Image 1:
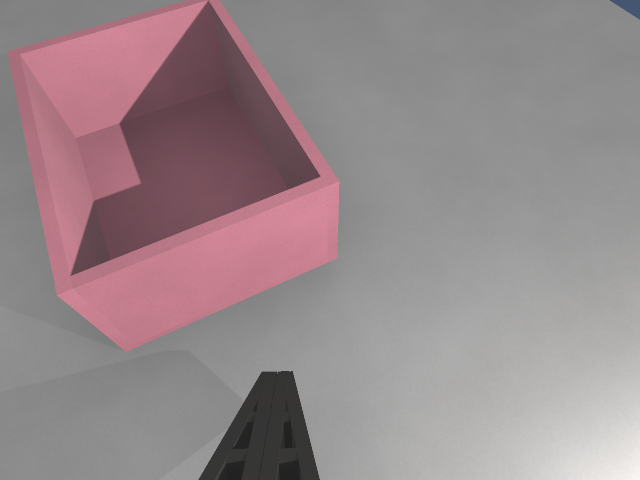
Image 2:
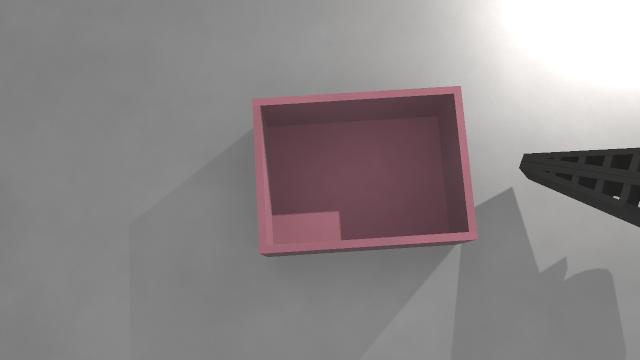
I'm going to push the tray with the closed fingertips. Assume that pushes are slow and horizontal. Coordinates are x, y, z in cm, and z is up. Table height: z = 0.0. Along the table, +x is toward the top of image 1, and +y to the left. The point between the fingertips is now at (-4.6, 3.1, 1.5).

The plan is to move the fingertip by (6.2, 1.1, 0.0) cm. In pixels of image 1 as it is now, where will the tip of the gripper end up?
(254, 218)

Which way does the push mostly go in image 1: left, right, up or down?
up

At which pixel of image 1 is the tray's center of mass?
(178, 165)

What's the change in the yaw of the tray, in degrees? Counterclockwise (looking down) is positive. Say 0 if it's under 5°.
11
